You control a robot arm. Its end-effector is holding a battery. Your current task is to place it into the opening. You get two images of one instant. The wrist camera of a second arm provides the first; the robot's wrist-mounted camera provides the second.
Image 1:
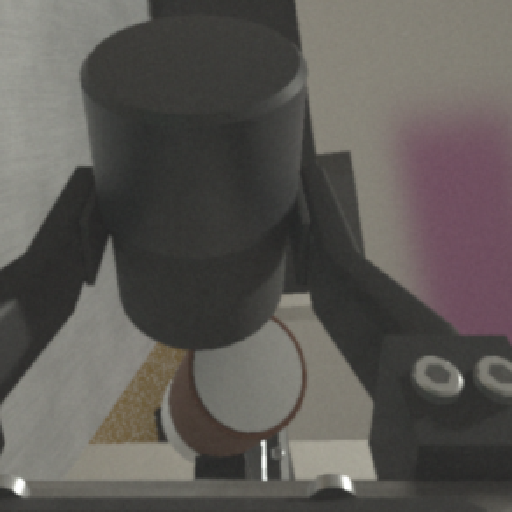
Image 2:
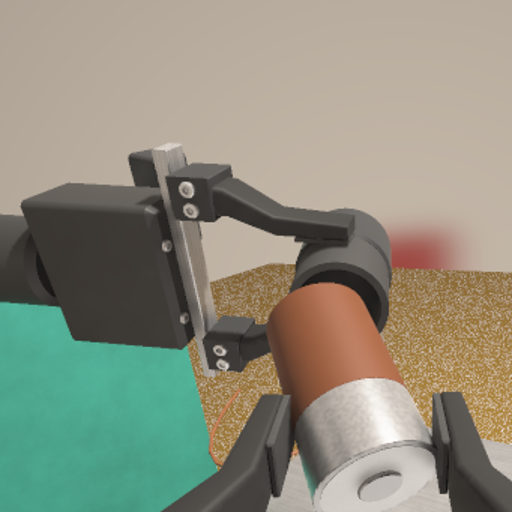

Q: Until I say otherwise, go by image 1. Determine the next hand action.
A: Tilt the battery's tail end 11 degrees right and 20 degrees towards the camera, pivoting on its tip. Move the battery 12.0 mm left and 3.9 mm away from the camera. Then guide it straight in.
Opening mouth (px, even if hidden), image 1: x=201, y=277
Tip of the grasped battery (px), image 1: x=248, y=368
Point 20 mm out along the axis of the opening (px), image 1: x=203, y=329
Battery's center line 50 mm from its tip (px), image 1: x=214, y=404
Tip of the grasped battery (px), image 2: x=317, y=323
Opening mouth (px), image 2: x=338, y=309
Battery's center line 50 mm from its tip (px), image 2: x=365, y=447
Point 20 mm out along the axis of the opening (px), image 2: x=334, y=336
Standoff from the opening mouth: 31.0 mm
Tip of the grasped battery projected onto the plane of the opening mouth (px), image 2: x=326, y=281
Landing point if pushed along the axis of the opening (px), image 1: x=251, y=290
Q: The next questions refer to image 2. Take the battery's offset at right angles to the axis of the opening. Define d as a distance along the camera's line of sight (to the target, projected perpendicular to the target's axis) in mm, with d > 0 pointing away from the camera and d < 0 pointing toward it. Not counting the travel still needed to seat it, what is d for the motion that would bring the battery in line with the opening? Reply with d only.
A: 11.0
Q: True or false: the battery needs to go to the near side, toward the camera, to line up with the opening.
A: False
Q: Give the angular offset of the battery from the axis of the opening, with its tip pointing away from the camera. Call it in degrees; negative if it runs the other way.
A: -8
